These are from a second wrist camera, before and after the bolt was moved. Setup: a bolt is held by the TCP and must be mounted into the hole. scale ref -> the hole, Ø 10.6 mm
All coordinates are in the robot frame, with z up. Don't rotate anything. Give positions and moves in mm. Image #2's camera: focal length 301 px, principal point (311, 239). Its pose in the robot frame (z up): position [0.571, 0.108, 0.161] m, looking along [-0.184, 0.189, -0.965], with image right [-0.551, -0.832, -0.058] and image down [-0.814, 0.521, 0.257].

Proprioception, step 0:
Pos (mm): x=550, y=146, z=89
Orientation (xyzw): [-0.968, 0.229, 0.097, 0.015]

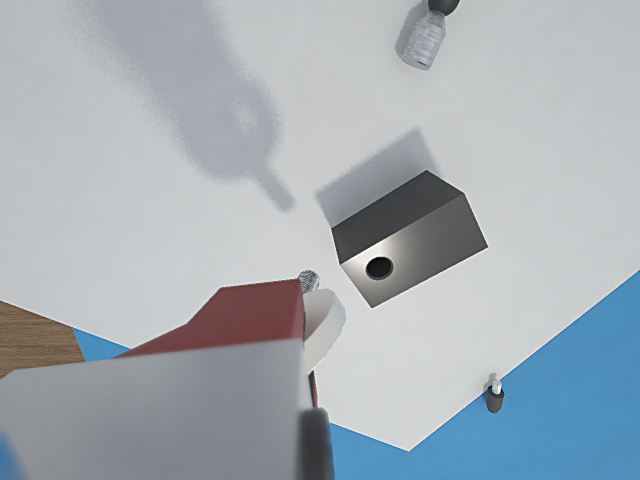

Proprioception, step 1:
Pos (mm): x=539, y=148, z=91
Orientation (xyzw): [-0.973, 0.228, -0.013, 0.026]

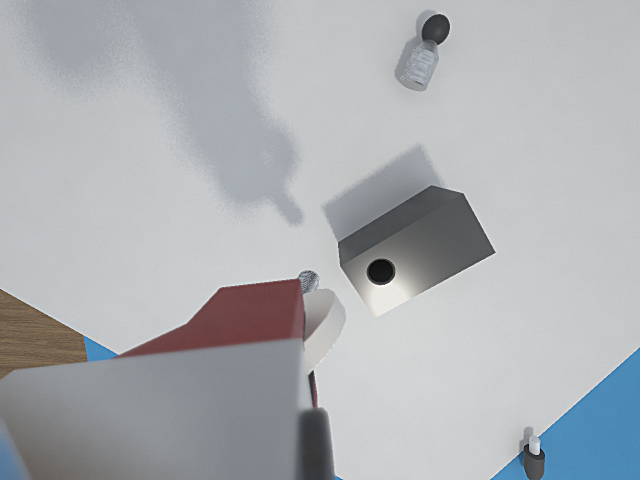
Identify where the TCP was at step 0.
x=550, y=146, z=89
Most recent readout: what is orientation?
[-0.973, 0.228, -0.013, 0.026]
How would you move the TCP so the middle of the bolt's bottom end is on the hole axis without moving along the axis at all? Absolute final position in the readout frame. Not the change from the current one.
x=525, y=120, z=91
